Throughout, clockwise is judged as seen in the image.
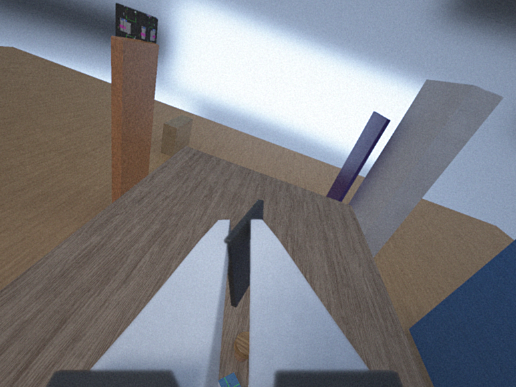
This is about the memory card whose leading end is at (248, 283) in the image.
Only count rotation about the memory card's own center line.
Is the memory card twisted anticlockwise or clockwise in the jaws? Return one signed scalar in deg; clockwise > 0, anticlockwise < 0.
+25

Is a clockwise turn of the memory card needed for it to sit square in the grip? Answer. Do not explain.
no
